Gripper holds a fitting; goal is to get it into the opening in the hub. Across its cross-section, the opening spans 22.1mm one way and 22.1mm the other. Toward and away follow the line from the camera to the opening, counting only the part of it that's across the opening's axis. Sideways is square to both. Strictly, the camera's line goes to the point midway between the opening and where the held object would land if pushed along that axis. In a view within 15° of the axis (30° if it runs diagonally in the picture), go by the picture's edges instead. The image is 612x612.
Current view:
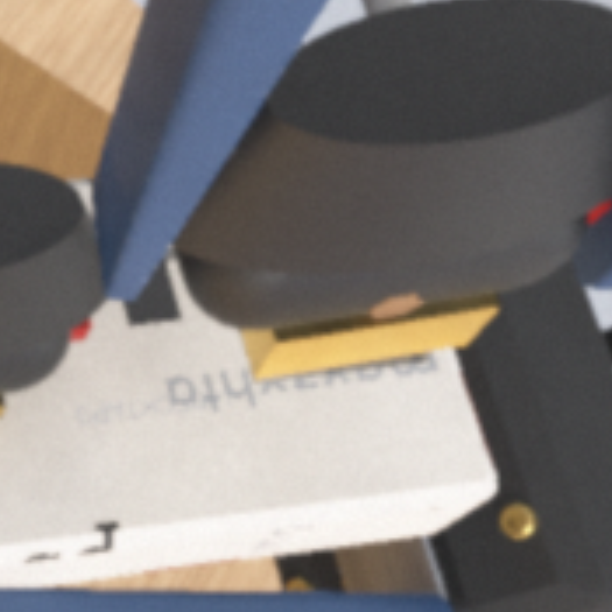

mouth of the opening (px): (316, 290)
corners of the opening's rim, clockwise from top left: (206, 221), (376, 200), (430, 361), (253, 384)
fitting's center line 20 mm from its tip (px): (380, 186)
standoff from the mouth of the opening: 26.2 mm
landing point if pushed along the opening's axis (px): (246, 363)
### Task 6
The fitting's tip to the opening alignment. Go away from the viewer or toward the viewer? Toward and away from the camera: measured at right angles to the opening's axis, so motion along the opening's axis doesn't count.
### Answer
away
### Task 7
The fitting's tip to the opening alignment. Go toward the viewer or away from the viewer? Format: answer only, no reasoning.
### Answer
away
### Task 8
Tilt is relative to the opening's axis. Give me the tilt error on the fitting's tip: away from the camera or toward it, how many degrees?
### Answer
Away from the camera, 5.5°
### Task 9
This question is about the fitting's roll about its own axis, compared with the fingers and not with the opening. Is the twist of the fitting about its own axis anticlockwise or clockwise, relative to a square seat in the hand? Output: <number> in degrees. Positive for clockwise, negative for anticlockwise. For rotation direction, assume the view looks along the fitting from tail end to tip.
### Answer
-6.2
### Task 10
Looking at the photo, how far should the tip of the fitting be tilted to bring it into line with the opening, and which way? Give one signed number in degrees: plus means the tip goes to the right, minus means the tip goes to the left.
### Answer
-4.4°
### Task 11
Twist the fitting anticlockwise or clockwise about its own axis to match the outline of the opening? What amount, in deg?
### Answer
0.2° anticlockwise
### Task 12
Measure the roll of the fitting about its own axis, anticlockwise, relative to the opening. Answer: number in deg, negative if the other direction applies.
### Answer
-0.2
